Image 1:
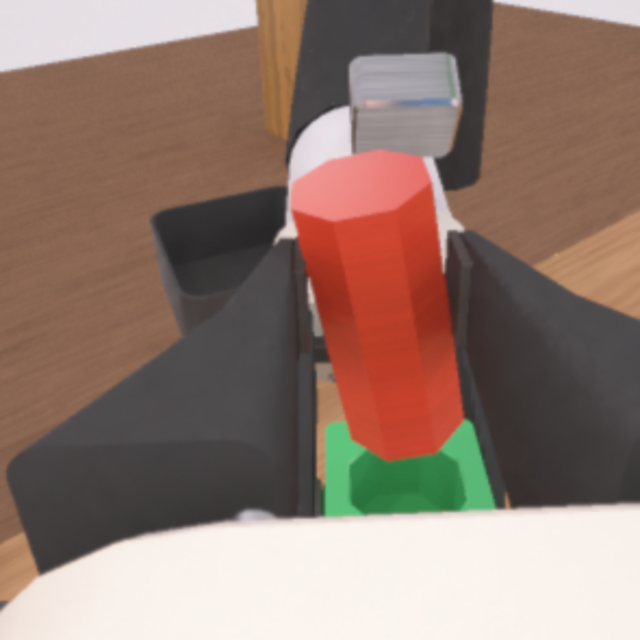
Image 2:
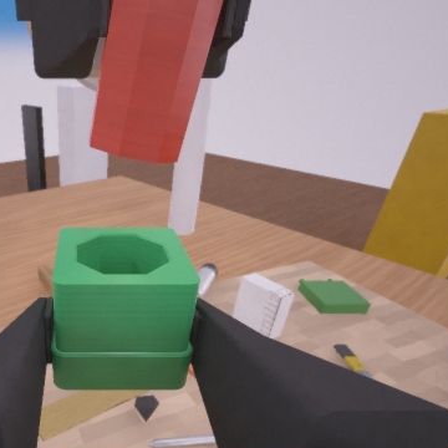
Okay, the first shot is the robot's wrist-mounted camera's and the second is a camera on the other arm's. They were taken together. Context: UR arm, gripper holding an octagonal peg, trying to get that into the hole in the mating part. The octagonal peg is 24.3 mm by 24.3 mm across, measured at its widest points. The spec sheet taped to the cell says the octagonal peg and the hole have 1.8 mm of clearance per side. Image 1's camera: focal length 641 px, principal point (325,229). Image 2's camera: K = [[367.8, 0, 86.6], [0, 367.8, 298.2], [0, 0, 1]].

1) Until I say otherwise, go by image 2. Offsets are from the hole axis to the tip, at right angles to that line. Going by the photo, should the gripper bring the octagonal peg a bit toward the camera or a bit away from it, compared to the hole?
A bit toward the camera, 5 mm.

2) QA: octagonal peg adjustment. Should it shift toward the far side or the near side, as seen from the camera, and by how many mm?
Near side, 5 mm
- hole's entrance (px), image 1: (406,480)
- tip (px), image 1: (403,412)
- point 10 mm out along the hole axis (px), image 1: (407,452)
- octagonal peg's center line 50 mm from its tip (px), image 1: (365,218)
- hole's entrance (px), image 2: (121,251)
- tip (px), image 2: (131,151)
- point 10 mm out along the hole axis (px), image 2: (122,220)
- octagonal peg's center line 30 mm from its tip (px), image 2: (160,20)
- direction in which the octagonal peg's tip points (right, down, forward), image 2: [-0.17, 0.84, 0.51]
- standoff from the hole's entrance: 28 mm
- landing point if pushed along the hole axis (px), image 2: (125,244)
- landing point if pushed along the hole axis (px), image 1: (400,499)
